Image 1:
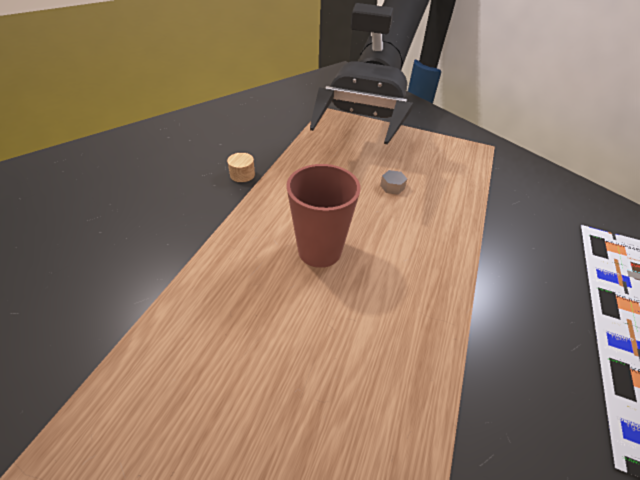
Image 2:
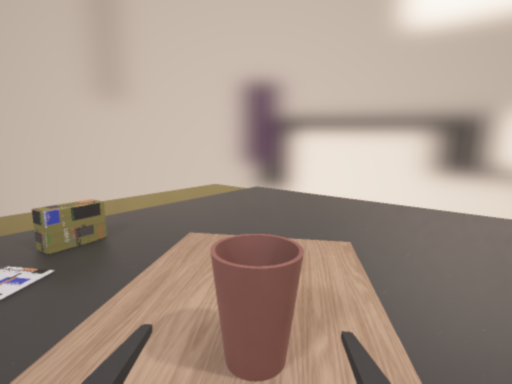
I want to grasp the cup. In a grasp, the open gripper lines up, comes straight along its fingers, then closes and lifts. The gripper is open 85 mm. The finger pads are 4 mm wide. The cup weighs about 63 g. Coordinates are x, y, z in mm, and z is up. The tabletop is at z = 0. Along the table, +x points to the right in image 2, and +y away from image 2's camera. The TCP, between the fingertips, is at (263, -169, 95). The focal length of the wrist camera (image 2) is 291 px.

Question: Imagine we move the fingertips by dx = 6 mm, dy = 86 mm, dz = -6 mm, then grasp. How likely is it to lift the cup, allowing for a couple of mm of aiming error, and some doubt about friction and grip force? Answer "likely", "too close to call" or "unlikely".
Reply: likely
